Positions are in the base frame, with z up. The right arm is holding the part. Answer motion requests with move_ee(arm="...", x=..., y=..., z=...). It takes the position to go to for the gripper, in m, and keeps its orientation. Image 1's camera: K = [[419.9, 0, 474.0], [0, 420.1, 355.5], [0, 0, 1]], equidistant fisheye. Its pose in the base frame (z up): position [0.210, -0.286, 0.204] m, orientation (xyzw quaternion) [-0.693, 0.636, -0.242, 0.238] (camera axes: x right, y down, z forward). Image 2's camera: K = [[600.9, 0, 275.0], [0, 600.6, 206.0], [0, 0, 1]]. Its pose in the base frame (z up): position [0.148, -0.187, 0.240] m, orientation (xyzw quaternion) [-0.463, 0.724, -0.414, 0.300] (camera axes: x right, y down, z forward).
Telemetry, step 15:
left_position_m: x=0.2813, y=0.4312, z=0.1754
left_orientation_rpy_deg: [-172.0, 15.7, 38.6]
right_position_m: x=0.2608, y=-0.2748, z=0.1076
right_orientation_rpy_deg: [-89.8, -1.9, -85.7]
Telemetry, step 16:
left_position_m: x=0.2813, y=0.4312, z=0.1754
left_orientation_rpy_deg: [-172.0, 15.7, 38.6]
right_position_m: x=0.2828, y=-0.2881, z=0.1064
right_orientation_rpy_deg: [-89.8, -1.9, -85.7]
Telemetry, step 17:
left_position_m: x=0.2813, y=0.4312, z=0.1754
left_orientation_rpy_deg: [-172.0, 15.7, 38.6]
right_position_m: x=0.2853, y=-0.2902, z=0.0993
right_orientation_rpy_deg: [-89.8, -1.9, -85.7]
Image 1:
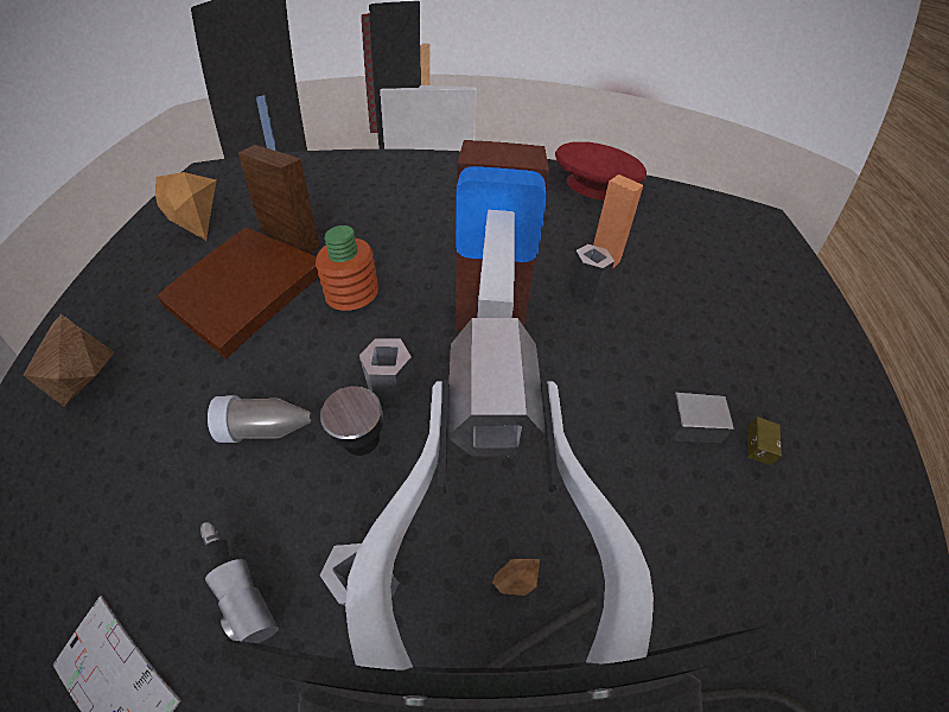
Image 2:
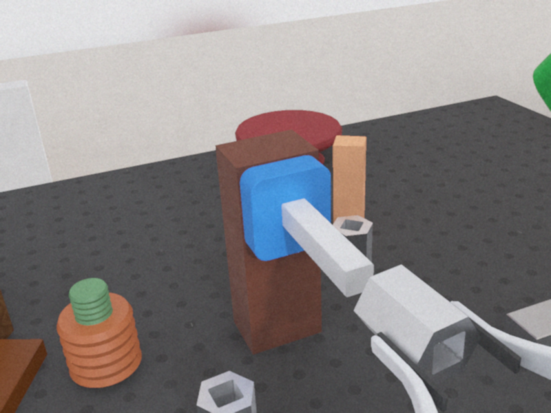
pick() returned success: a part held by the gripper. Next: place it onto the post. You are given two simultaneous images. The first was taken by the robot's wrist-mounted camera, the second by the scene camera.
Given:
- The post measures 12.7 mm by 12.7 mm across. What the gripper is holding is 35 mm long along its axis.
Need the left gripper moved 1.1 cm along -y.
move_ee(arm="left", x=0.2813, y=0.4202, z=0.1754)

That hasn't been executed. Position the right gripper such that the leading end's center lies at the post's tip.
move_ee(arm="right", x=0.3038, y=-0.2902, z=0.0949)

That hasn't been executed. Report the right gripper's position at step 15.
x=0.2608, y=-0.2748, z=0.1076
